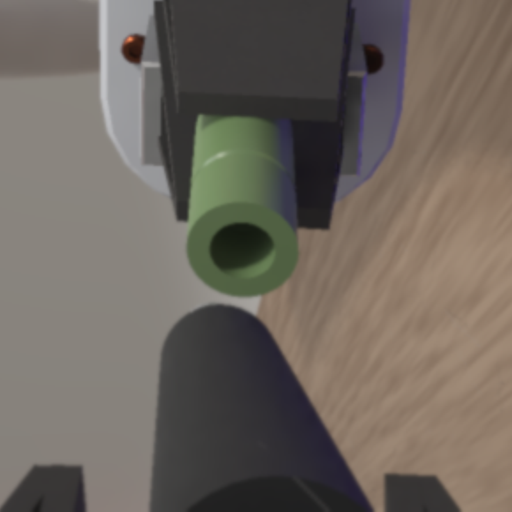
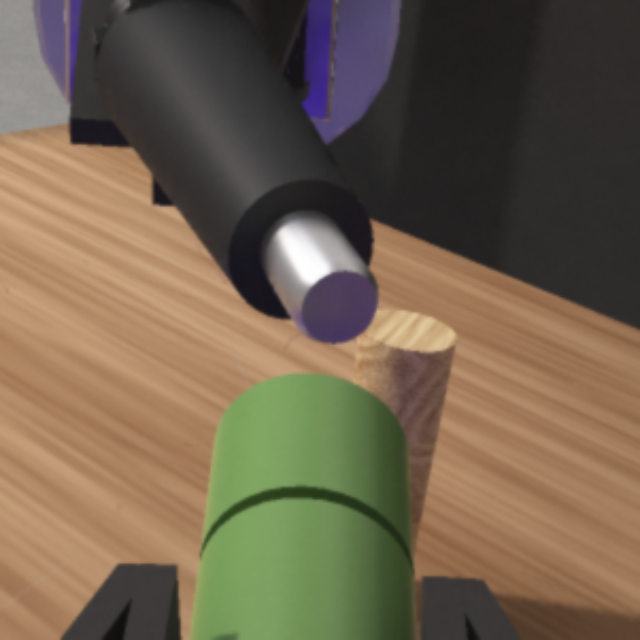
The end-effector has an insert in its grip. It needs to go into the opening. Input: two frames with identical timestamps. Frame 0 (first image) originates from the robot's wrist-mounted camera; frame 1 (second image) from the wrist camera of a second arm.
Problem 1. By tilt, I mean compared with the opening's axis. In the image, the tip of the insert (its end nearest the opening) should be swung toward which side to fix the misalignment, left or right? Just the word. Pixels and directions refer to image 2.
left

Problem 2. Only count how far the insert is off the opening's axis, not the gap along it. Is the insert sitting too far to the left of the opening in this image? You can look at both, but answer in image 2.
No

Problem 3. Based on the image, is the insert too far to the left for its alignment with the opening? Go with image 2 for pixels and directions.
No

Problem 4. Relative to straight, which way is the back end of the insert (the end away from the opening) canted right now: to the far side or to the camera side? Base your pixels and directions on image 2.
Far side

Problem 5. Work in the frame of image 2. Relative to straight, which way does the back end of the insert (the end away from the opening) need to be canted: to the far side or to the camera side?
Camera side

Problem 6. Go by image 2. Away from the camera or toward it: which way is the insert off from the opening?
toward

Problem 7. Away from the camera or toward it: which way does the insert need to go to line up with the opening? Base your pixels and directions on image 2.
away

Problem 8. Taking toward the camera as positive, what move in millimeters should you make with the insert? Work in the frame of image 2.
-3 mm
